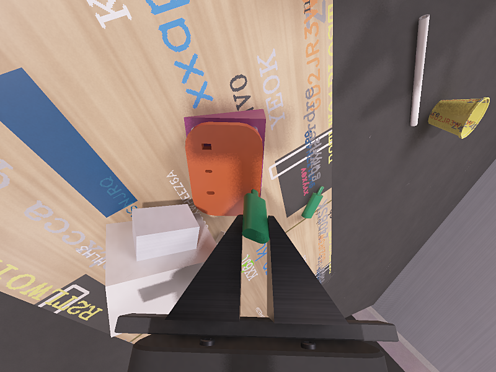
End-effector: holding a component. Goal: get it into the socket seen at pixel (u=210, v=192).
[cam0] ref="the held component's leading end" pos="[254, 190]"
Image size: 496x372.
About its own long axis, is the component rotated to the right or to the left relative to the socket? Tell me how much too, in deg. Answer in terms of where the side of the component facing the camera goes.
Hard to tell from this view: somewhere between 3 deg right and 40 deg right. A closer look or another angle would help.
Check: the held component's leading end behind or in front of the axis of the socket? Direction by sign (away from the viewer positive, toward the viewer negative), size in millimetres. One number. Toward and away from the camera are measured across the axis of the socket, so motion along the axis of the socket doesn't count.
-6.9
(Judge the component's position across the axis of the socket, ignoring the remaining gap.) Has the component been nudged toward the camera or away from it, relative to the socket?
Toward it
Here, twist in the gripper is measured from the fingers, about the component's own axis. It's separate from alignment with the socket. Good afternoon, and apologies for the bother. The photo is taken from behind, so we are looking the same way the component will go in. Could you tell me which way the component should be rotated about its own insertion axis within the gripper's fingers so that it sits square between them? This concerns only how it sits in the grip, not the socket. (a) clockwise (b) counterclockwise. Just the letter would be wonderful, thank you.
b
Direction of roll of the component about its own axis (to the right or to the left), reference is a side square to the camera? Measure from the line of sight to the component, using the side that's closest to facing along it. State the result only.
Right
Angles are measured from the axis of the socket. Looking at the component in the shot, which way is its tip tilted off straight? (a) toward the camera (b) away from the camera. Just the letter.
a
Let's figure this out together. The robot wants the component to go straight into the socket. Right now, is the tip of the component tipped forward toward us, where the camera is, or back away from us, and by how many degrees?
Forward toward us, 2 degrees.
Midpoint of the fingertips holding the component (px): [255, 216]
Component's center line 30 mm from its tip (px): [255, 225]
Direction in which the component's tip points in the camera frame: [0.02, -0.57, 0.82]
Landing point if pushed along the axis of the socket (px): [254, 189]
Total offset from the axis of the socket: 28.4 mm
